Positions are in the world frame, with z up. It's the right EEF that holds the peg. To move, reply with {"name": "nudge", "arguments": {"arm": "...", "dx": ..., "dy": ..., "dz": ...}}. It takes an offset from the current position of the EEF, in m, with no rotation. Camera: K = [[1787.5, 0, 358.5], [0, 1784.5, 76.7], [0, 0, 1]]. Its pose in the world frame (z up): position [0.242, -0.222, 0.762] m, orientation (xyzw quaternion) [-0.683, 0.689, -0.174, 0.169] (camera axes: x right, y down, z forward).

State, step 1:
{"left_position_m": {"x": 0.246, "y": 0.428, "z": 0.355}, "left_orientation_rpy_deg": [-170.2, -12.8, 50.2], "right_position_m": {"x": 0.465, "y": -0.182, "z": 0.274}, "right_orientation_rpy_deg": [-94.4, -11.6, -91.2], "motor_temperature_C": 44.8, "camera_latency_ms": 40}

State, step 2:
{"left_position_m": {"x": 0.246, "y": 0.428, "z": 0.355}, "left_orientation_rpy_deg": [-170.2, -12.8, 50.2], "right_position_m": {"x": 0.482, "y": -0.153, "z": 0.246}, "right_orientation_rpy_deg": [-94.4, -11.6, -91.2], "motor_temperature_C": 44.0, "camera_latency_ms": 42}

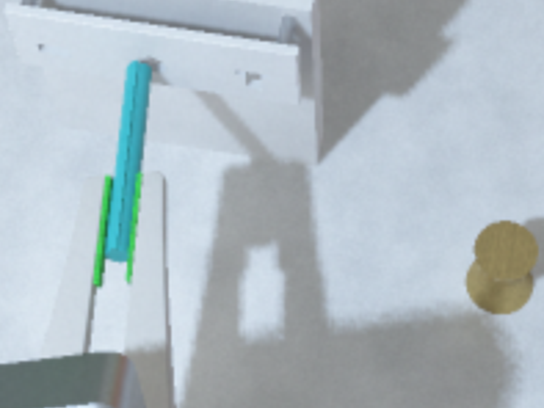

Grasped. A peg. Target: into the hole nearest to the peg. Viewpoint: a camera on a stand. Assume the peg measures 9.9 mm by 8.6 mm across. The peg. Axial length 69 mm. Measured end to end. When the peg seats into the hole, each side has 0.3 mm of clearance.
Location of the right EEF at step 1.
{"x": 0.465, "y": -0.182, "z": 0.274}

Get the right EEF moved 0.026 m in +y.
{"name": "nudge", "arguments": {"arm": "right", "dx": 0.000, "dy": 0.026, "dz": 0.000}}
